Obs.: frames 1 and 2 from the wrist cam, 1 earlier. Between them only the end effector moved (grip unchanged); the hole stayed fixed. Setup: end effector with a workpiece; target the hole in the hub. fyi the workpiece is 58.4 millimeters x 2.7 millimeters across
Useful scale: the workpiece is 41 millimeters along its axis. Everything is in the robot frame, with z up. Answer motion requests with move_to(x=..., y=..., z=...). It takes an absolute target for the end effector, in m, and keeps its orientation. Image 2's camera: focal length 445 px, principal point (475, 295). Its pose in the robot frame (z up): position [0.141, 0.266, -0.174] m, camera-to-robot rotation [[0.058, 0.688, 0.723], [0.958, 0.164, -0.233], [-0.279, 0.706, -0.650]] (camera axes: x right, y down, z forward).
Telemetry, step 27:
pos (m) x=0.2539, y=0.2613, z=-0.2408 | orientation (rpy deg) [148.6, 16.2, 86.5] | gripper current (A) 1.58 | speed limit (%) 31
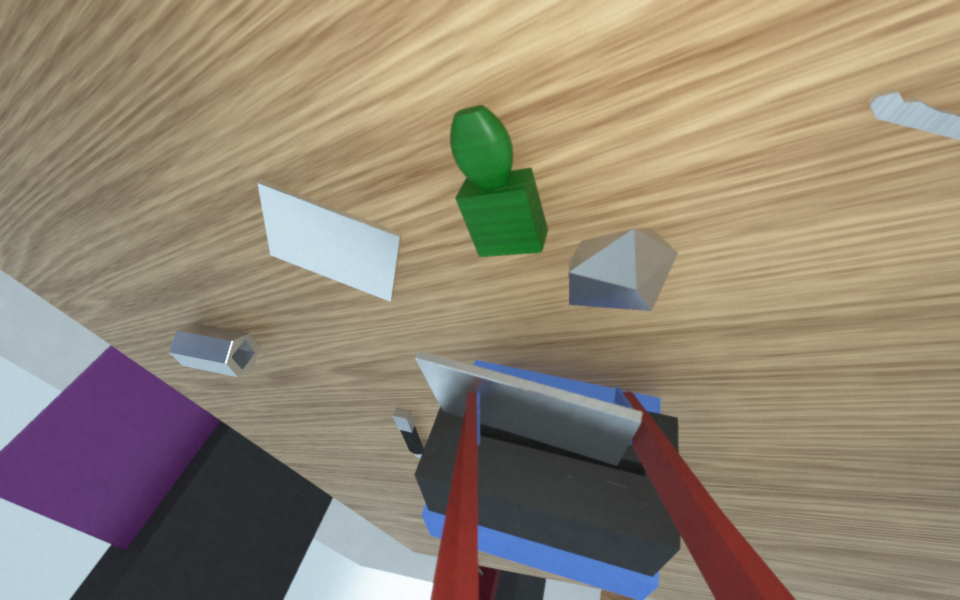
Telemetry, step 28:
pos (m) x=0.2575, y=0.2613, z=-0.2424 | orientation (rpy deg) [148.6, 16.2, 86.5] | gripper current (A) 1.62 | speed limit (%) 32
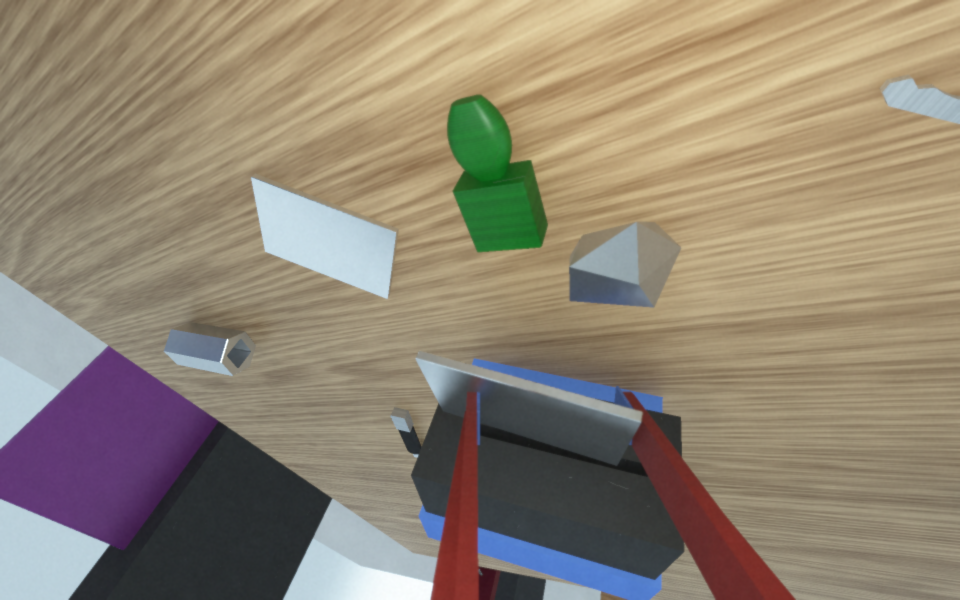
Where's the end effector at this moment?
x=0.2575, y=0.2613, z=-0.2424
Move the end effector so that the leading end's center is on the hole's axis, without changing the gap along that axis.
move_to(x=0.2575, y=0.2705, z=-0.2421)
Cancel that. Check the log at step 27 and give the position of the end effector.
x=0.2539, y=0.2613, z=-0.2408
